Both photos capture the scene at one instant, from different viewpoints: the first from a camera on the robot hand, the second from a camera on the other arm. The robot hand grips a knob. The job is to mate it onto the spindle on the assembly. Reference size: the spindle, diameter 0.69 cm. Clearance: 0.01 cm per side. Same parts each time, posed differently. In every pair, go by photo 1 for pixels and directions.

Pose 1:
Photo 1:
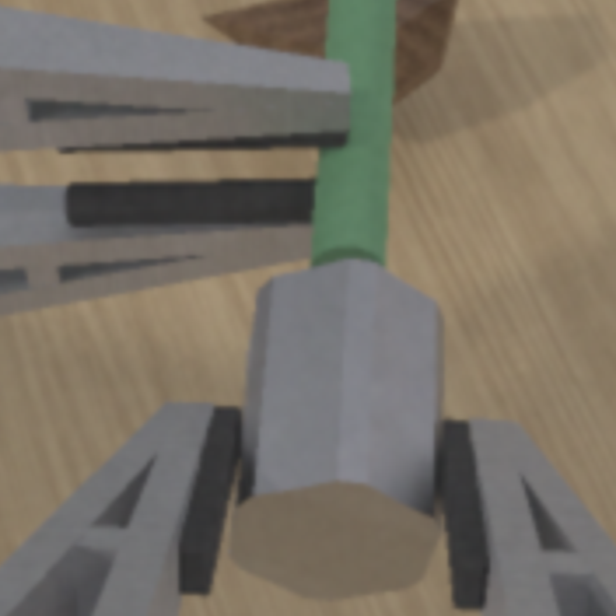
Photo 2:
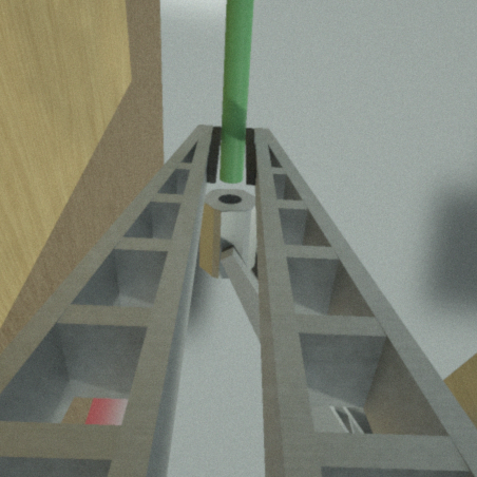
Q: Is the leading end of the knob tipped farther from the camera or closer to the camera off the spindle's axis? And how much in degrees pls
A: 0 deg
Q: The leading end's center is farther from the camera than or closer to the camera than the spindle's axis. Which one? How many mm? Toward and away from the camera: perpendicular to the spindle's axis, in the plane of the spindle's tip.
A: 0 mm
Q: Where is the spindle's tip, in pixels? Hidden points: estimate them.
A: [348, 273]
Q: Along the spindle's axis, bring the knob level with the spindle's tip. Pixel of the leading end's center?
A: [348, 273]

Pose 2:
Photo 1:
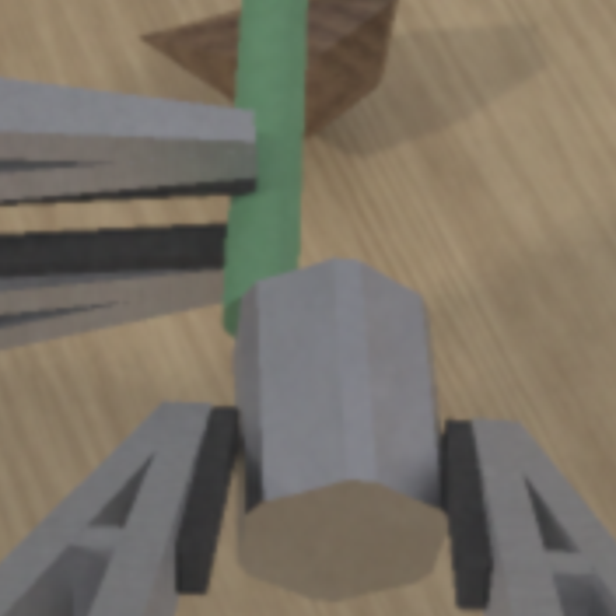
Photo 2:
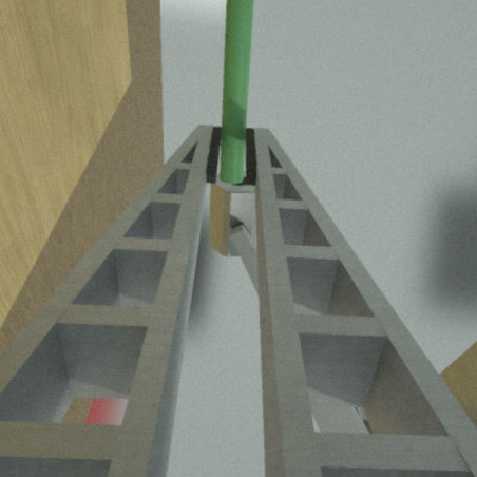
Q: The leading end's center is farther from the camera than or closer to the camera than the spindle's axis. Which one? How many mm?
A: Closer, 3 mm
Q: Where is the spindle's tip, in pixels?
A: [259, 321]
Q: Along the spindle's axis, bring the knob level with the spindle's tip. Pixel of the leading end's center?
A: [330, 304]

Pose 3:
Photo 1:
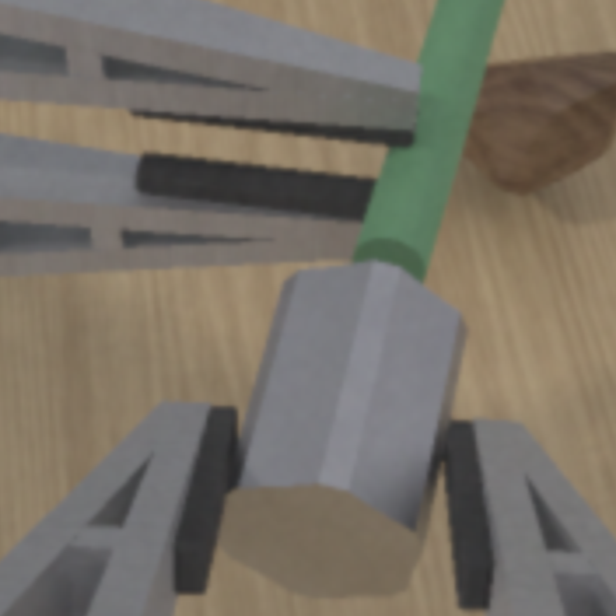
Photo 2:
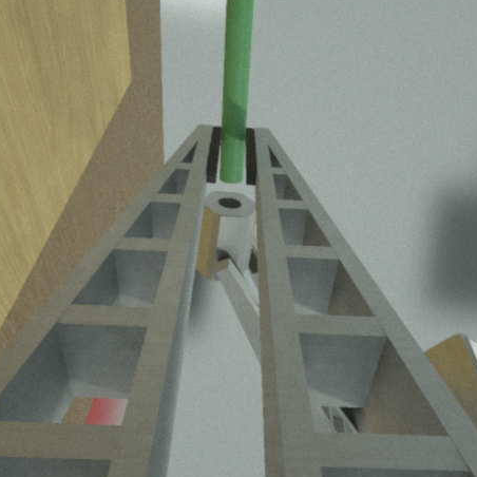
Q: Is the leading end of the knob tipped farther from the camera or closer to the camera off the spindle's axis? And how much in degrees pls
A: Closer, 4 deg
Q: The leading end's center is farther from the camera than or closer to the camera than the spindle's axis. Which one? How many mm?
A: 0 mm
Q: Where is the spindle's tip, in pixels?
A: [388, 267]
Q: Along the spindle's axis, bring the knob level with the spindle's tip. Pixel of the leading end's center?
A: [388, 268]

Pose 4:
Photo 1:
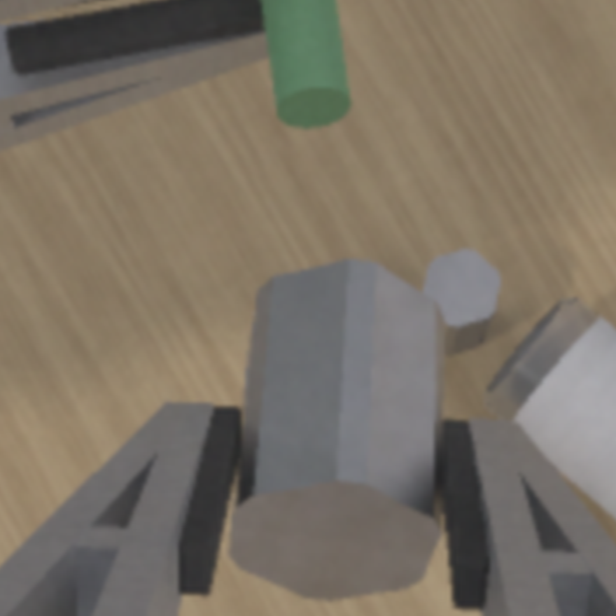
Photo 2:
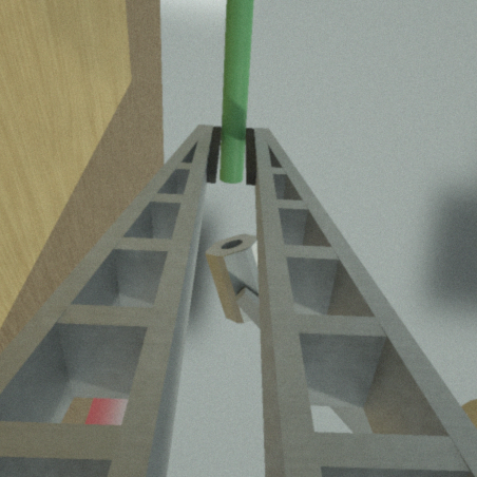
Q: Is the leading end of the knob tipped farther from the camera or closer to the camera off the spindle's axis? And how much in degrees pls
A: Farther, 20 deg
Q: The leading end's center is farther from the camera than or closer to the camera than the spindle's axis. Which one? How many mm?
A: Closer, 1 mm
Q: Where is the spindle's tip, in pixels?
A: [313, 108]
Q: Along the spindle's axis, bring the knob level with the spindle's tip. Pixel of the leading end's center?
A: [313, 101]

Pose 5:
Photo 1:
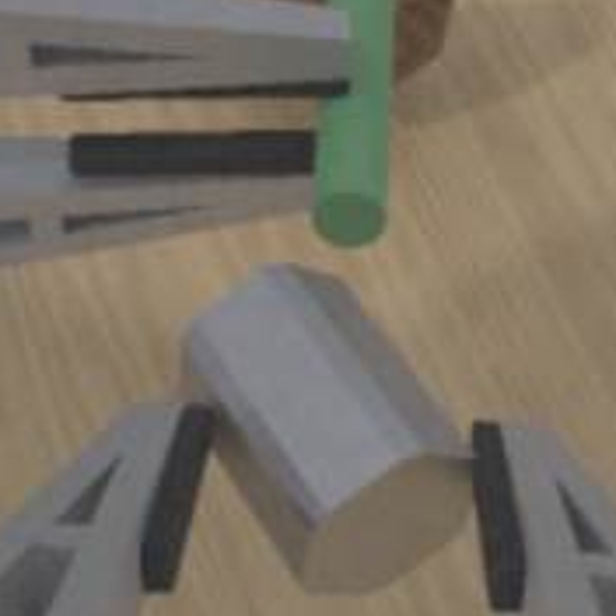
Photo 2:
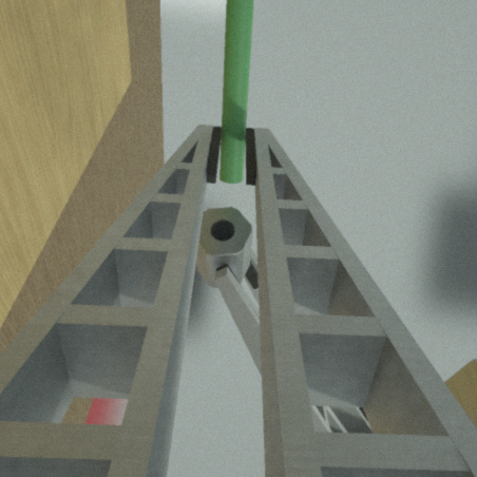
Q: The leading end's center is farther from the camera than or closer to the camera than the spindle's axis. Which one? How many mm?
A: Farther, 2 mm
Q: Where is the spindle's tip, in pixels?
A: [348, 220]
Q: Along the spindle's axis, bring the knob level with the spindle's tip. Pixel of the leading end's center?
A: [271, 229]
